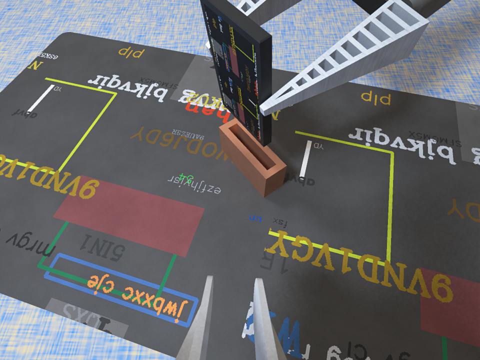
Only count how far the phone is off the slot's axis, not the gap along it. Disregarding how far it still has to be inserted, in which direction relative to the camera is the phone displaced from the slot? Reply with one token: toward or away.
away

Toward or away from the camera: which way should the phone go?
Toward the camera

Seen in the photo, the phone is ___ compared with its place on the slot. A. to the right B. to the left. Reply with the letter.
B

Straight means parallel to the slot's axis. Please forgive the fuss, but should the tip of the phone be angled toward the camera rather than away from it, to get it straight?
Yes

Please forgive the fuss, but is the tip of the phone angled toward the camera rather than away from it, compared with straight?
No

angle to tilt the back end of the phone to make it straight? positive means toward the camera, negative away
-5°

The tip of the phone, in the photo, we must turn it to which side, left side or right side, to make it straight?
left

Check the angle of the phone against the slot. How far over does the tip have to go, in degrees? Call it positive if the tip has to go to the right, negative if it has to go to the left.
-4°

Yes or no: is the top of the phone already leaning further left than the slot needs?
yes
